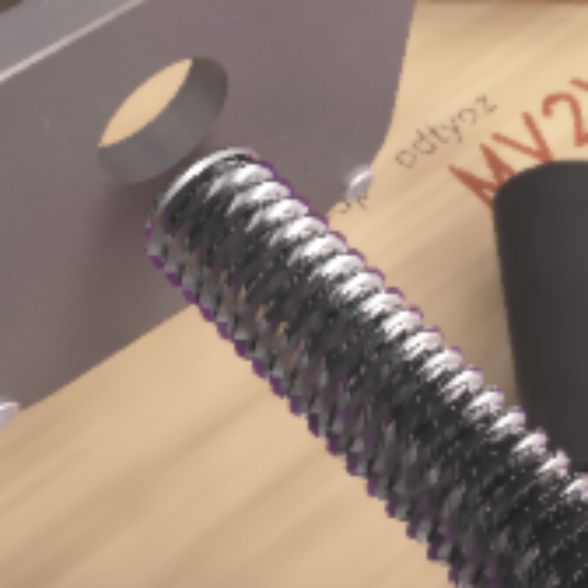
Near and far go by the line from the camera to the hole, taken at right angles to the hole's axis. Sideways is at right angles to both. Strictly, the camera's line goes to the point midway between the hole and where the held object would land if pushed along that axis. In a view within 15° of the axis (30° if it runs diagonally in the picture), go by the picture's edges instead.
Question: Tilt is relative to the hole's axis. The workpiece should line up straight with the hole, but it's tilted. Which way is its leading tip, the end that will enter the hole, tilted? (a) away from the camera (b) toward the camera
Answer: a

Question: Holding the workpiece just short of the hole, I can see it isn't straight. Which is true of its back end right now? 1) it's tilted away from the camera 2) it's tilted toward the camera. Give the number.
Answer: 2

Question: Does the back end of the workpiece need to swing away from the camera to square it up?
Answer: Yes

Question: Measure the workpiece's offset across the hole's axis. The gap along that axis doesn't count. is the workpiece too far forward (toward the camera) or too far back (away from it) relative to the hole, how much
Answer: too far back, 7 mm

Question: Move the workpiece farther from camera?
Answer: No

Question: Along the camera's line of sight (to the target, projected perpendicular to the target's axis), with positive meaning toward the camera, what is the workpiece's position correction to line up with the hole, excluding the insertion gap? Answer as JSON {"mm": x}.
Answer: {"mm": 7}

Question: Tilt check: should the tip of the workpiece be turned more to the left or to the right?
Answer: right

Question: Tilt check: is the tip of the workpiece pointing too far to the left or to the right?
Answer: left

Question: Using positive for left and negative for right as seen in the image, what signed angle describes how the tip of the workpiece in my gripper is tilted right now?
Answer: 2°
